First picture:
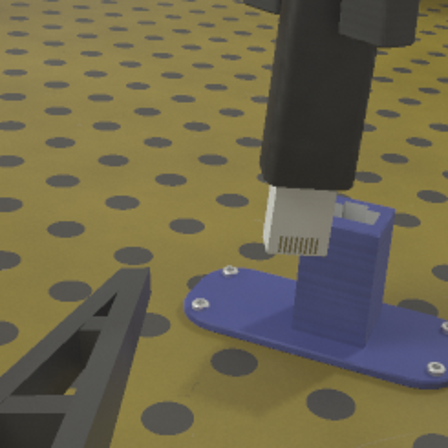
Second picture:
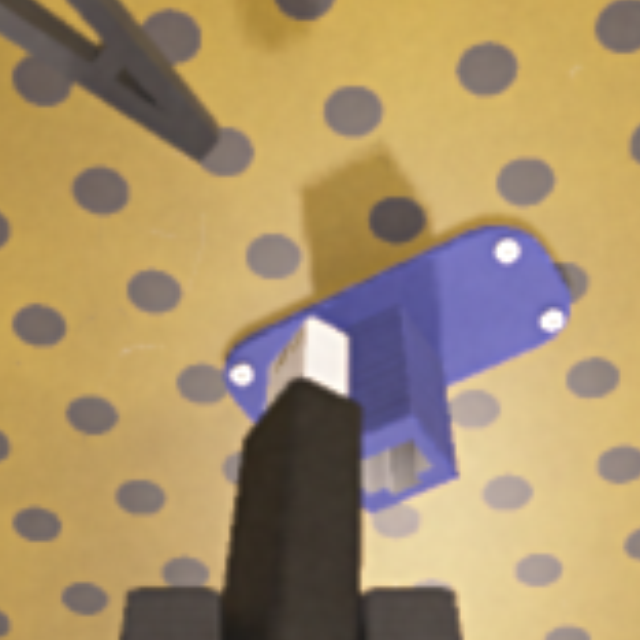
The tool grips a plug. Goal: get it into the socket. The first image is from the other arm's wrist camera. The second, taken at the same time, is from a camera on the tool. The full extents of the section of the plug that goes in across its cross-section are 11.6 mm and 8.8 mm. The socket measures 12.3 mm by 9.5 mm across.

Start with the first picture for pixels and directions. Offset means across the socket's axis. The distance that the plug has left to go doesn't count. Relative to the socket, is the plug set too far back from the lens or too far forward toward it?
Too far forward toward the lens, 30 mm.
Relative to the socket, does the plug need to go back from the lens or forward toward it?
Back from the lens, 30 mm.
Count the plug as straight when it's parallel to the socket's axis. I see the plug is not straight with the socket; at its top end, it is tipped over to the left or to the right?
It is tipped to the right.
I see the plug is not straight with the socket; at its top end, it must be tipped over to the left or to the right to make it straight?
It must be tipped to the left.
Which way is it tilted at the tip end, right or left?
left
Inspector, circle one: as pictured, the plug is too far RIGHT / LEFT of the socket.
Left
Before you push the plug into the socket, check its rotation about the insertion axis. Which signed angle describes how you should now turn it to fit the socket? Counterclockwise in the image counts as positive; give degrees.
-28°
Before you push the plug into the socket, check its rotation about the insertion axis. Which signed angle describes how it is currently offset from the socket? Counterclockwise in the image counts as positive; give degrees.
+28°
